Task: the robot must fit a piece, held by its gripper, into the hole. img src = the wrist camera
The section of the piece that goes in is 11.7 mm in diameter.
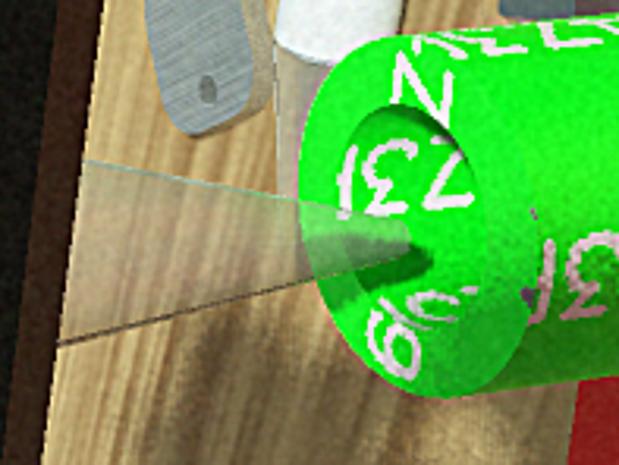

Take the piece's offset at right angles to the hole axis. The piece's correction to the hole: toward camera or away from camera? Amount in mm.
Away from camera, 1.6 mm.

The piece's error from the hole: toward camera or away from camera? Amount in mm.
Toward camera, 1.6 mm.

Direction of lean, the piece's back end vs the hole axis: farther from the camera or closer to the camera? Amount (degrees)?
Closer, 10°

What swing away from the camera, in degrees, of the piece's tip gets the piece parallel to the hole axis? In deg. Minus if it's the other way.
-10

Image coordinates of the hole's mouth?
(407, 217)

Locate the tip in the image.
(395, 238)

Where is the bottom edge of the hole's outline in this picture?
(427, 330)

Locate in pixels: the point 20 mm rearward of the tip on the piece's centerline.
(106, 247)

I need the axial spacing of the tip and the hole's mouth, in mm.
2.2 mm

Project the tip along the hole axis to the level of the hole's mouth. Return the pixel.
(428, 234)

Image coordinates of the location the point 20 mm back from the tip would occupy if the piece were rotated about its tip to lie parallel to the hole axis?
(74, 277)

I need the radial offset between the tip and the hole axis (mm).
2.0 mm
